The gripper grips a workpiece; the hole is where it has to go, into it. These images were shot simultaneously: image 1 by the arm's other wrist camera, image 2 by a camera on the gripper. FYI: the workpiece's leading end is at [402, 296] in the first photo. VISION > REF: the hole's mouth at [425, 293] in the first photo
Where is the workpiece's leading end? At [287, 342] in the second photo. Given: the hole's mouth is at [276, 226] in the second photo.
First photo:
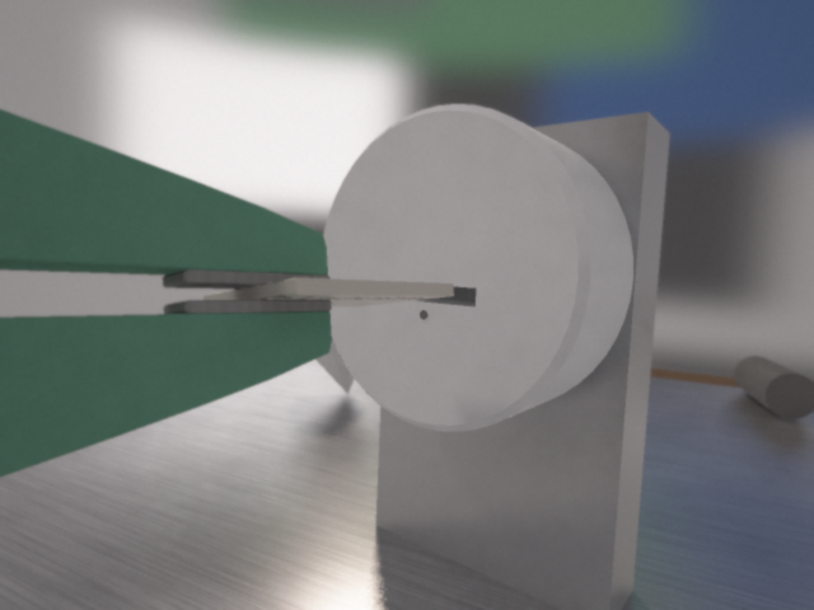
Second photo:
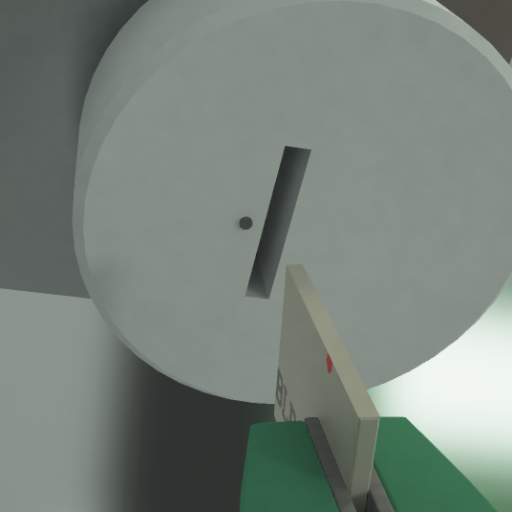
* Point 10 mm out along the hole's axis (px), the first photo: [396, 294]
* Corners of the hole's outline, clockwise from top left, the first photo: [381, 281], [476, 288], [475, 307], [380, 297]
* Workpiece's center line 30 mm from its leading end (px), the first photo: [256, 294]
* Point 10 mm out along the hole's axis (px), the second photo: [288, 261]
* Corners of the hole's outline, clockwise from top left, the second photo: [285, 145], [311, 149], [268, 299], [244, 296]
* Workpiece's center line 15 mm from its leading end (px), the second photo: [314, 410]
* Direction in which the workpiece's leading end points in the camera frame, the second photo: [-0.07, -0.45, 0.89]
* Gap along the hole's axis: 18.1 mm
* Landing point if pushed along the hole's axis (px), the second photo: [265, 271]
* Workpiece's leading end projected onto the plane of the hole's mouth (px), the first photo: [455, 294]
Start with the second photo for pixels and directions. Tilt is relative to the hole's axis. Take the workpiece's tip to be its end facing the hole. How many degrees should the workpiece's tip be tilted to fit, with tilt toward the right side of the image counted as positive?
3°
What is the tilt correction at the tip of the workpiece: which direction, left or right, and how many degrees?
Right, 3°
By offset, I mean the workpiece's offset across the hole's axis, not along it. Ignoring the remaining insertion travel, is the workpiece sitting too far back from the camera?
Yes.
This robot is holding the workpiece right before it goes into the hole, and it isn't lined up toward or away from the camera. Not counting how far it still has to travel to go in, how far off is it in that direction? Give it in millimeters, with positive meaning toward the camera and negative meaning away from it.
-7.1 mm
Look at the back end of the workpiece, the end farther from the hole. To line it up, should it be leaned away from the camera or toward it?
Away
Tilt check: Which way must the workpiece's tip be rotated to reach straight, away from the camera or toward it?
The tip must be rotated 3° toward the camera.
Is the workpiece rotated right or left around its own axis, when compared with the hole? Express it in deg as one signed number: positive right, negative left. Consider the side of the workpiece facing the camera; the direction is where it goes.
-9
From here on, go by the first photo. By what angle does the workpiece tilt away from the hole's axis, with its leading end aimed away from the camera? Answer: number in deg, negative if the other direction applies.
-4
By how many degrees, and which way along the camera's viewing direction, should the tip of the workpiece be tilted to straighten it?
4° away from the camera
